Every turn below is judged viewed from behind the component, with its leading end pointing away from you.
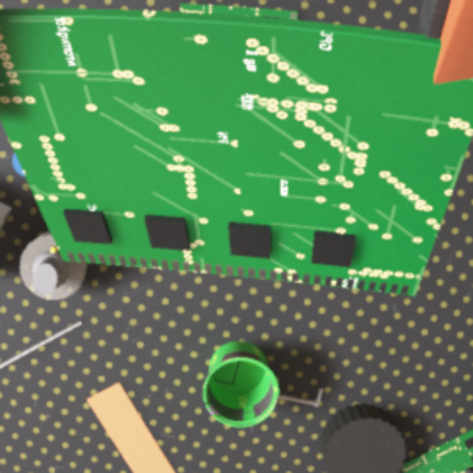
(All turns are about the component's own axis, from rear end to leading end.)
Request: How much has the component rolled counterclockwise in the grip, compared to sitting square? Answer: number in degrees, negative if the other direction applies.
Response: -5

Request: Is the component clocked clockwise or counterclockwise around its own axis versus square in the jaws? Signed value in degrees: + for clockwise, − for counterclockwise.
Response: 5
